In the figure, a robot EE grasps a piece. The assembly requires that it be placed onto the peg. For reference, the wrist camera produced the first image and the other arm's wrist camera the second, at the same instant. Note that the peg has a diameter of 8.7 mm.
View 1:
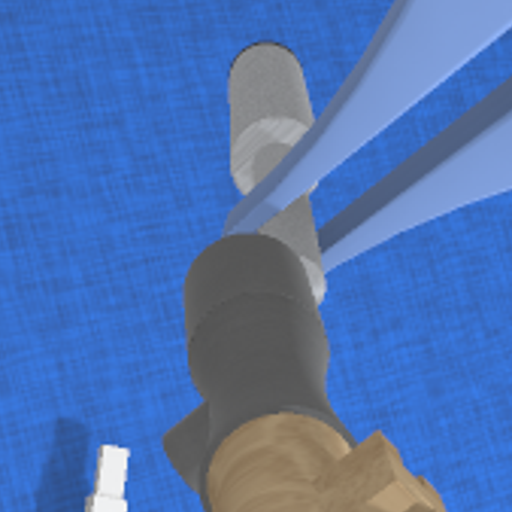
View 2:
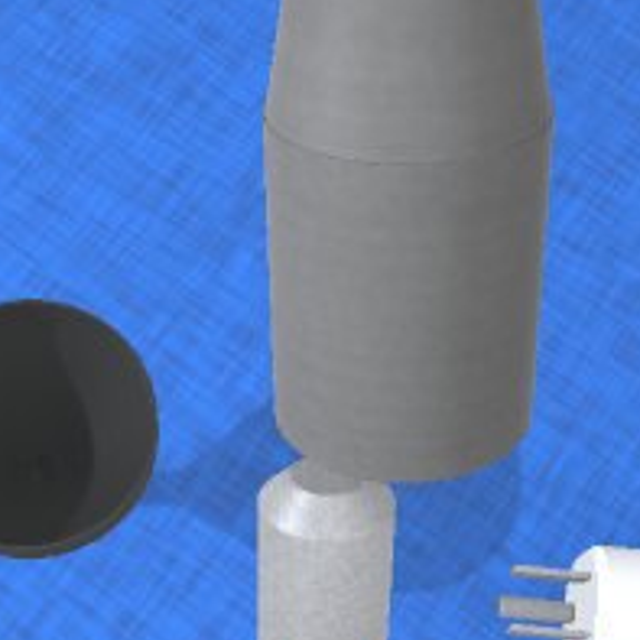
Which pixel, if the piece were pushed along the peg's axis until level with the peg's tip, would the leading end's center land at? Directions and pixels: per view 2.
[400, 441]

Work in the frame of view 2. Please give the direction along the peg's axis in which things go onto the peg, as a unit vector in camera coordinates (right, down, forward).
[0.00, 0.86, 0.51]

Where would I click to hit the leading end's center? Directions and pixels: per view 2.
[402, 411]

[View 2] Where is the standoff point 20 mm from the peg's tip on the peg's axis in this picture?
[337, 170]

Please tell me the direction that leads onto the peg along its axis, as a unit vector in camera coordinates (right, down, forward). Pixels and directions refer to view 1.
[-0.01, -0.37, 0.93]

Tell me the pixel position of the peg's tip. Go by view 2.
[327, 474]

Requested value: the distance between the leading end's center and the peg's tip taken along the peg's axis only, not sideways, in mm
2 mm

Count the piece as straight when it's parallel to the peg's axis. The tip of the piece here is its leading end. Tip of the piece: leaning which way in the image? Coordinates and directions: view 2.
Right

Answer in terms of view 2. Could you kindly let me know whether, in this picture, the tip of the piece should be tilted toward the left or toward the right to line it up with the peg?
The tip should be tilted toward the left.

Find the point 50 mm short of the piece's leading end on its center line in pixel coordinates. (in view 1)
[284, 489]

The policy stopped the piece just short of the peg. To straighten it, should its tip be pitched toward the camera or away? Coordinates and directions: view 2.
Its tip should be pitched toward the camera.

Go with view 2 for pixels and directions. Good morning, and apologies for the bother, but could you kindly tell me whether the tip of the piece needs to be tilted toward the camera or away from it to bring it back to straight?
Toward

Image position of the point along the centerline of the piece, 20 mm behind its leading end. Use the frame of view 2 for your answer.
[407, 112]

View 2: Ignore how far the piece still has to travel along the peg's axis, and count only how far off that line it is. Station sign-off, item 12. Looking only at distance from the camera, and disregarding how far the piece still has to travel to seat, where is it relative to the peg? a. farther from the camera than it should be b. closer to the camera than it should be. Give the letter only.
a

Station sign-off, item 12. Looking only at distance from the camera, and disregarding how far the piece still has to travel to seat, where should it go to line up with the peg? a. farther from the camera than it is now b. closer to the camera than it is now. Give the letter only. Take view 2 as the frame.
b

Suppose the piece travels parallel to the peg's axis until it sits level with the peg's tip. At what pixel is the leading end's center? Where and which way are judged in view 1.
[246, 285]

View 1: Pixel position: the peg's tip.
[293, 292]

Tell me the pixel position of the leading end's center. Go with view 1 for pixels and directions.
[246, 292]

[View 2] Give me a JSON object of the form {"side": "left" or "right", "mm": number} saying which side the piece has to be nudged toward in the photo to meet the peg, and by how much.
{"side": "left", "mm": 4}
